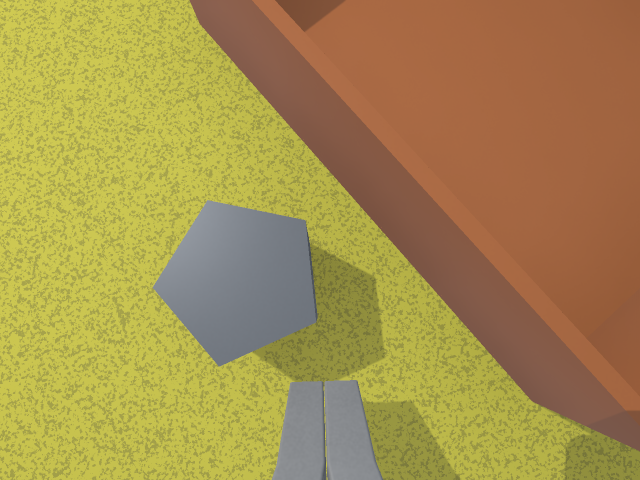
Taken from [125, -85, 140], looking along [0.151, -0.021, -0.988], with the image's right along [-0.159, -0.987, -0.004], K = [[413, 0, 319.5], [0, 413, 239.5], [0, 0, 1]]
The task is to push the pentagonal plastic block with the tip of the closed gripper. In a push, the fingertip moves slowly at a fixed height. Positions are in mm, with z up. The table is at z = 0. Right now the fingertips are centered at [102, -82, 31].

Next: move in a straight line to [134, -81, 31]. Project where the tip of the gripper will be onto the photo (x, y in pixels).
[300, 274]

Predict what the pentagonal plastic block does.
It slides, and turns counterclockwise by about 30° (seen from above).

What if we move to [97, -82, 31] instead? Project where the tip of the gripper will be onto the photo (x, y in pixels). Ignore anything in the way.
[327, 418]

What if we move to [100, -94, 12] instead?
[364, 384]

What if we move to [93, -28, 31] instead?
[111, 471]

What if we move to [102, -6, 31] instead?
[22, 450]
